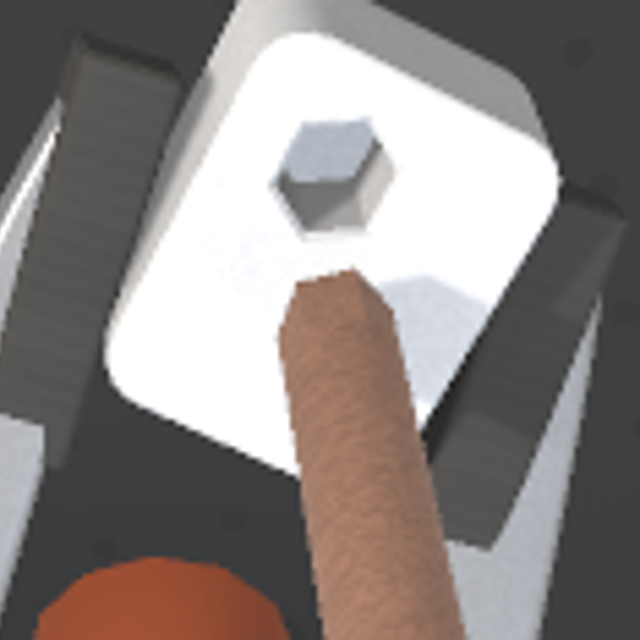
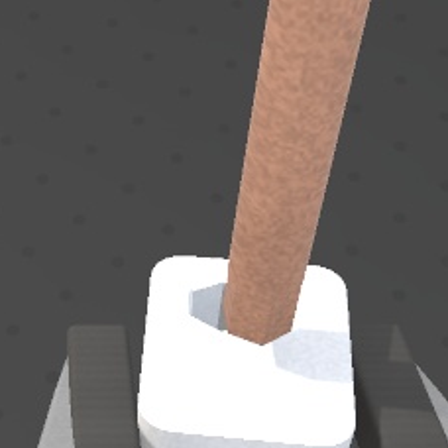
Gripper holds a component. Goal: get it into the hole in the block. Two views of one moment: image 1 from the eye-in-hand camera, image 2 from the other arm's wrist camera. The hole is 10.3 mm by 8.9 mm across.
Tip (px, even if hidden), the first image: [333, 319]
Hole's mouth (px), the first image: [336, 180]
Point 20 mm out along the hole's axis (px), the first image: [361, 276]
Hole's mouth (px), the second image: [223, 303]
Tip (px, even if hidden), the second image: [255, 321]
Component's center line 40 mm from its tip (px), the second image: [303, 78]
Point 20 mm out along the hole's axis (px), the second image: [238, 198]
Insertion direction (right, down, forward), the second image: [0.05, 0.67, 0.74]
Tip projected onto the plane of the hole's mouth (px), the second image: [251, 349]
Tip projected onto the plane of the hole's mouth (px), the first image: [327, 292]
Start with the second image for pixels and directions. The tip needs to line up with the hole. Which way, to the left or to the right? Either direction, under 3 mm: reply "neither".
Left
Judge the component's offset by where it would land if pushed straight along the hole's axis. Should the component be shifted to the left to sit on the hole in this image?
Yes
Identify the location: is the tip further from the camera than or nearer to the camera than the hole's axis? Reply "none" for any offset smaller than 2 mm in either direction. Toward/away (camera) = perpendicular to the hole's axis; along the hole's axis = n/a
Nearer
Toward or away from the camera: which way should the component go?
Away from the camera
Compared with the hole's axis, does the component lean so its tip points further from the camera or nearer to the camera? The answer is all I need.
Further
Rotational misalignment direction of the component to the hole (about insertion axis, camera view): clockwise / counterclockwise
counterclockwise
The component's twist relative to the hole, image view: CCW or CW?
CCW
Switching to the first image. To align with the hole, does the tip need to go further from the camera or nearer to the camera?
Nearer
